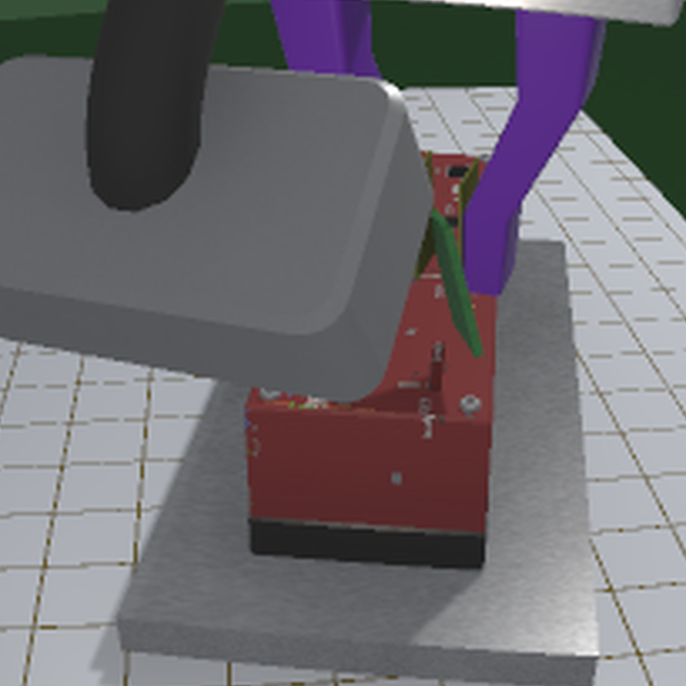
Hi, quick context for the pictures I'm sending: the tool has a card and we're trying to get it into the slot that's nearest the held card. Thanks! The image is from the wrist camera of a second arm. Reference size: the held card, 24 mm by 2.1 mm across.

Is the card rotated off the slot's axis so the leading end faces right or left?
Right

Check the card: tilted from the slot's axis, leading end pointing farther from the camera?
No

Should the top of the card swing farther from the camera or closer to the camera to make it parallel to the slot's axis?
Closer

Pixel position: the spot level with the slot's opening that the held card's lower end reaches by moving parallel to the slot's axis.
(466, 384)

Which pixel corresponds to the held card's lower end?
(468, 340)

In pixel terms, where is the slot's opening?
(436, 366)

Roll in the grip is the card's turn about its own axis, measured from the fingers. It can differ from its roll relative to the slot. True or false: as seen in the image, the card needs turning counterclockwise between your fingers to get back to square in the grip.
False

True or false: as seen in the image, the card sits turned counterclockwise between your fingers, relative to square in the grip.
True

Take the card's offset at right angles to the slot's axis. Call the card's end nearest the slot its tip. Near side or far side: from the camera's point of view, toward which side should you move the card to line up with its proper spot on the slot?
Far side

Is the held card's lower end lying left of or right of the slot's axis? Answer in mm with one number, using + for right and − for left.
7

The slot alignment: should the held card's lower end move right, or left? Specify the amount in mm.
Left, 7 mm

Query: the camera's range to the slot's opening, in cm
29.8 cm

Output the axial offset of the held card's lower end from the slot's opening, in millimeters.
12 mm

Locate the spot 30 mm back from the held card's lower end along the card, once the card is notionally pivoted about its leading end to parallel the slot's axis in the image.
(473, 224)

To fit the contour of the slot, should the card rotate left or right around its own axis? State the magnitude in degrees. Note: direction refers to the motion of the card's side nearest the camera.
Left, 16 degrees

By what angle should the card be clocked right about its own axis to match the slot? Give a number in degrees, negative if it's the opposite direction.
-16
